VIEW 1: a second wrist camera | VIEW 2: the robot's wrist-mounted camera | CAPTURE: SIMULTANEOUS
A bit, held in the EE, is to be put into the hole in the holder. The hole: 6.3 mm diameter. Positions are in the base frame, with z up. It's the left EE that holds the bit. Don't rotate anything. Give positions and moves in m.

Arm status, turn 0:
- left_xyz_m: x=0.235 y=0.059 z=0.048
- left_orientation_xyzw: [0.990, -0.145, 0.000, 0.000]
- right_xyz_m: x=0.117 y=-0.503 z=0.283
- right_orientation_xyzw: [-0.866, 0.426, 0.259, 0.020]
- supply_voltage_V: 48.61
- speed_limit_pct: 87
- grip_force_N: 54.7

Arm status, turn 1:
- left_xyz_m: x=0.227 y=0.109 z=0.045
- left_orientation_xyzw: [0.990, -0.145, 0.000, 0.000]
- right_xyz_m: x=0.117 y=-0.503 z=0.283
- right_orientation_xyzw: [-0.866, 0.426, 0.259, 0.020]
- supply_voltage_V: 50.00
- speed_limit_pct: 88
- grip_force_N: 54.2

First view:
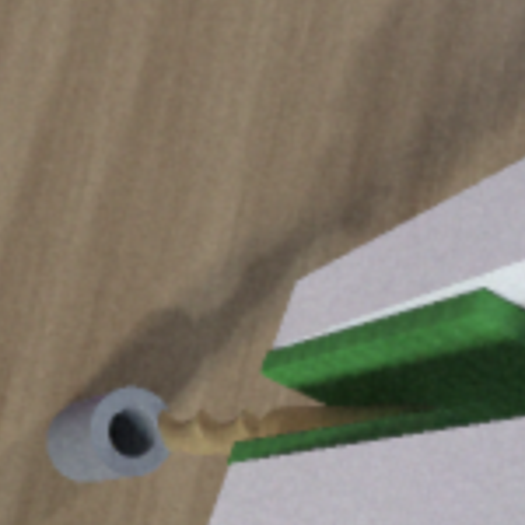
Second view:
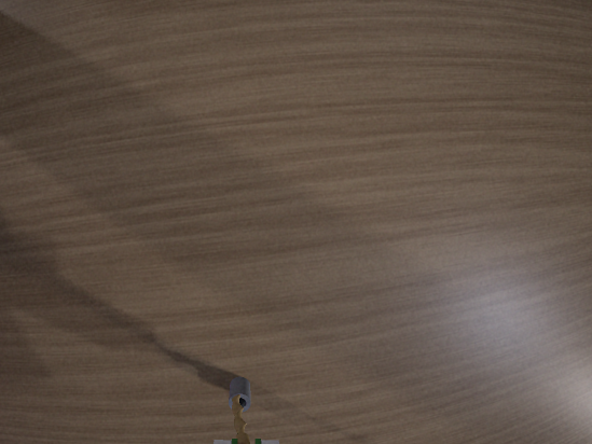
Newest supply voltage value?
50.00 V
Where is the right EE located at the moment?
x=0.117 y=-0.503 z=0.283
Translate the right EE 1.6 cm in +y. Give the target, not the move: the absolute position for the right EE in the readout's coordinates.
x=0.117 y=-0.487 z=0.283
